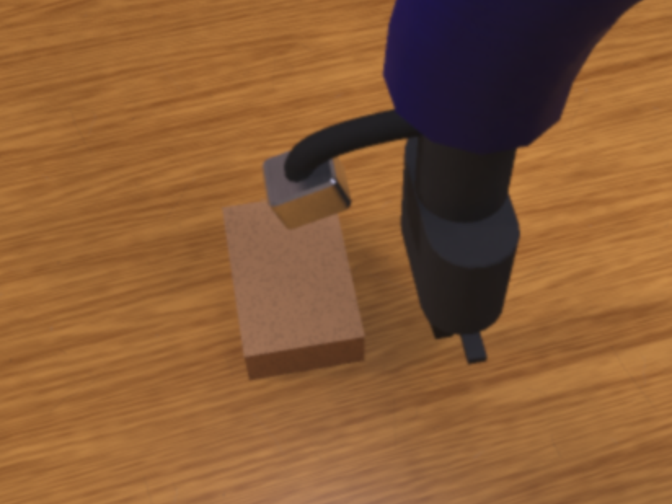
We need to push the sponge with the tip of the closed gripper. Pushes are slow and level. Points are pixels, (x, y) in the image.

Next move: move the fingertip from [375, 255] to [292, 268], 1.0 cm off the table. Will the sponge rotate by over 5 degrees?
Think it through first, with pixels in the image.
In the image, it goes mostly left.
The center of mass is at [292, 282]. Projected to the push's height, it's at [292, 287].
The push's line passes above the center of mass.
Pushing left, above the center of mass, turns it counterclockwise.
Answer: Yes.
